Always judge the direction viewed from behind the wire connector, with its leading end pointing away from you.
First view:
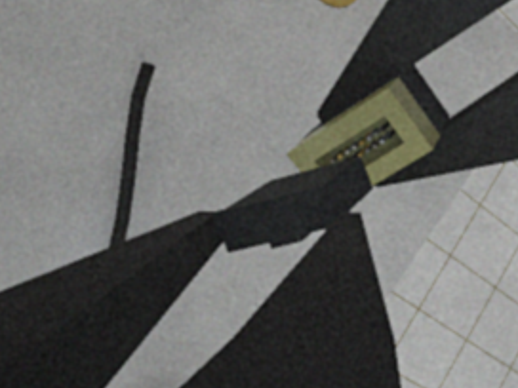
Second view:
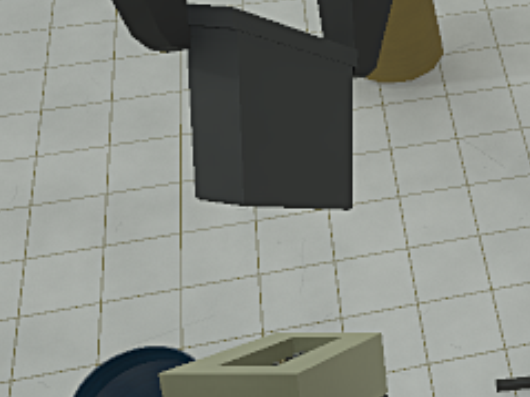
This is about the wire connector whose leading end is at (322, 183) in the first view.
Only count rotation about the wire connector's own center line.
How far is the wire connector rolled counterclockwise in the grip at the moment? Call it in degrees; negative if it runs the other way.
15
